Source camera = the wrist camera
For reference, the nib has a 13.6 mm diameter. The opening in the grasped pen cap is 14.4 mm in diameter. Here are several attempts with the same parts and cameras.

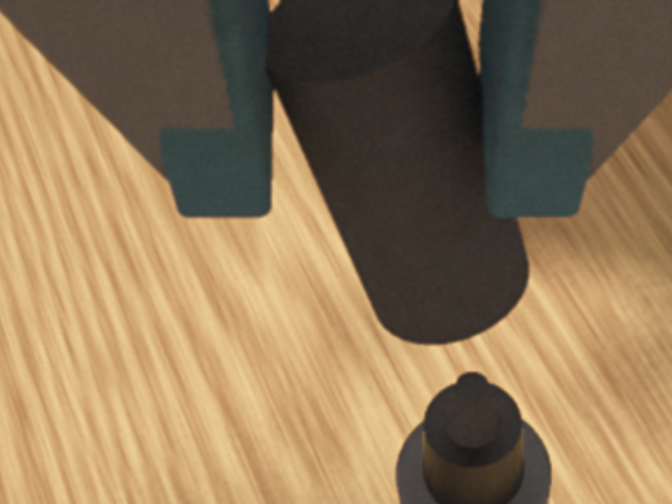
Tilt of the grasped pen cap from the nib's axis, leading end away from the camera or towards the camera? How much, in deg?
Towards, 10°
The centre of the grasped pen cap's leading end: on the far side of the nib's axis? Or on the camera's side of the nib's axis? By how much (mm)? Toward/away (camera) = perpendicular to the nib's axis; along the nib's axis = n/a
Far side, 4.3 mm

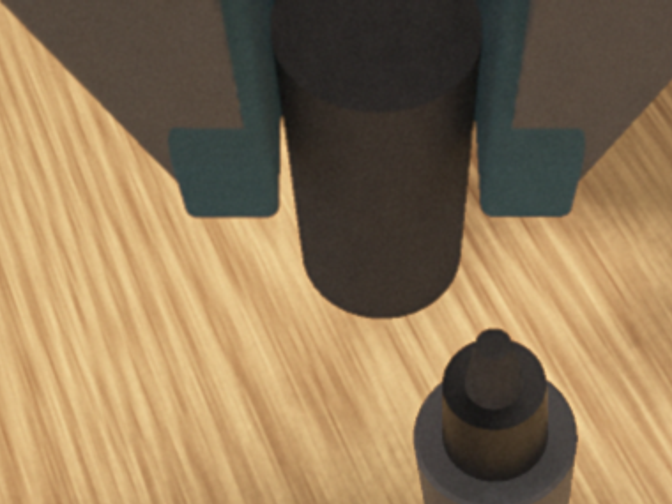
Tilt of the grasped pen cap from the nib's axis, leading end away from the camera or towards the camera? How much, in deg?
Away, 2°
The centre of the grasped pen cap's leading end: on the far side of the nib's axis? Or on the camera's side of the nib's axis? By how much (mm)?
Far side, 9.8 mm

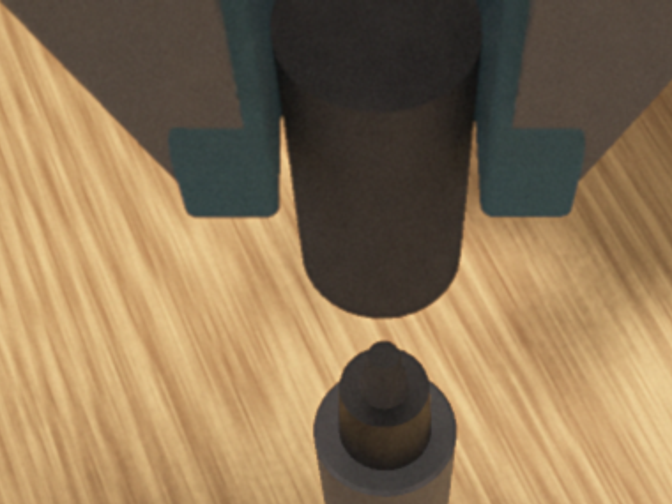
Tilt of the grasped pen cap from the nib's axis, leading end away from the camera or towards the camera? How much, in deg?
0°
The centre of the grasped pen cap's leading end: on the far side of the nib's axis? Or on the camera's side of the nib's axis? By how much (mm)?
0.0 mm

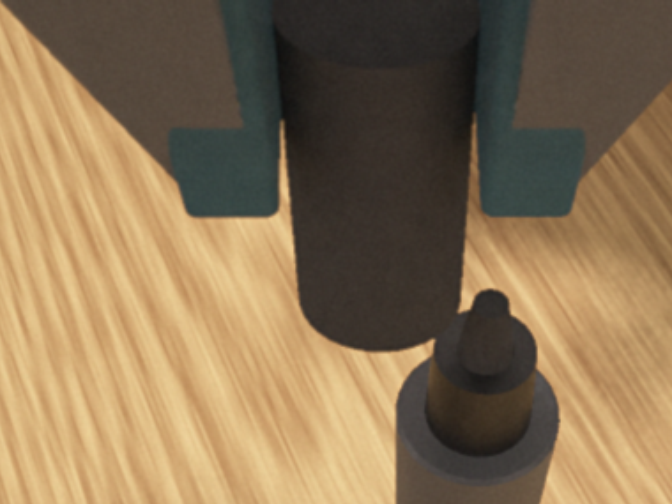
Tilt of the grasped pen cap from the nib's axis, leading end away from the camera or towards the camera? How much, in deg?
Towards, 10°
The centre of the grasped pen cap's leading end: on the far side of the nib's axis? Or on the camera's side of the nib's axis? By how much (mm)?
Camera's side, 1.9 mm

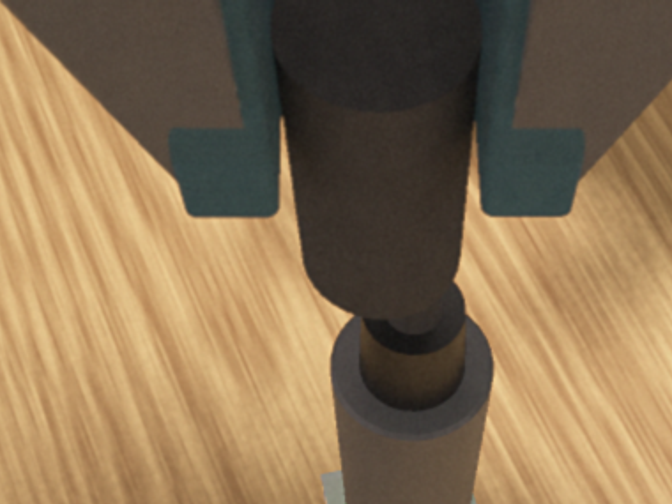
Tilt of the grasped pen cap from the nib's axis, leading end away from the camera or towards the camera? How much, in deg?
0°
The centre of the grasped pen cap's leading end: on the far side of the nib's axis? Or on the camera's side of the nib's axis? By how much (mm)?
Far side, 1.0 mm

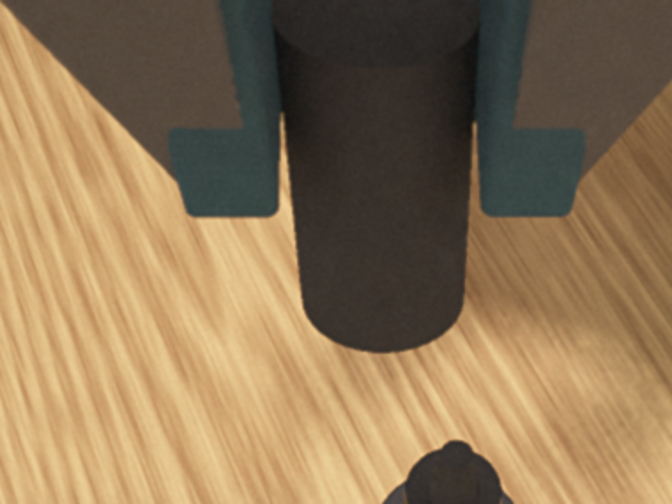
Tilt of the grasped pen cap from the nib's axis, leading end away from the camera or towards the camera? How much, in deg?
Towards, 10°
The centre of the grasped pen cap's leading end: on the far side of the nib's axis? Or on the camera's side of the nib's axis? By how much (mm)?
Far side, 7.6 mm

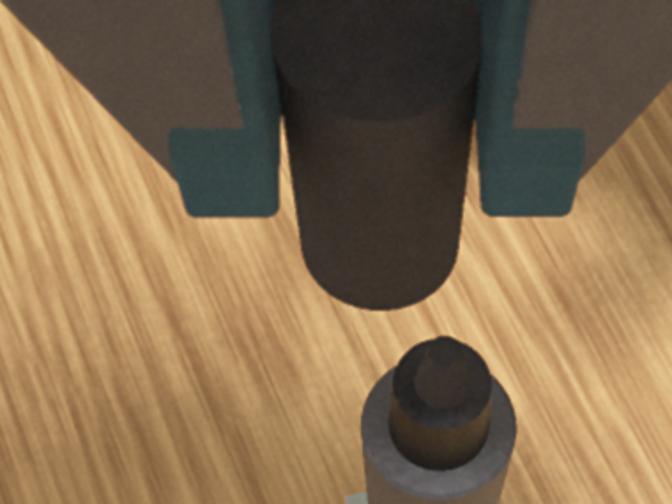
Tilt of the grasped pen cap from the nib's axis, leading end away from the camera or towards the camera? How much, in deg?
0°
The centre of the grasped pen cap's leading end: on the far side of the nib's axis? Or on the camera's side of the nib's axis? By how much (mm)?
Far side, 8.0 mm

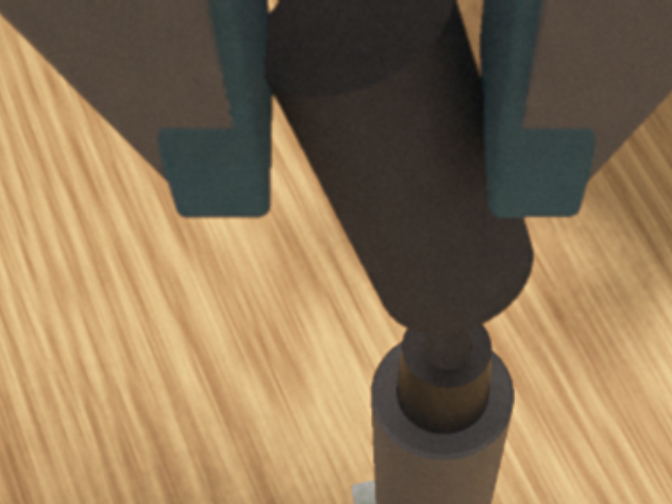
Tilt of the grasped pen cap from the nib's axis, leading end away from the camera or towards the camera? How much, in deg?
Towards, 7°
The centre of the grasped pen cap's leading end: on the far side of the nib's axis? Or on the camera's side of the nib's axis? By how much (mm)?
Camera's side, 7.6 mm
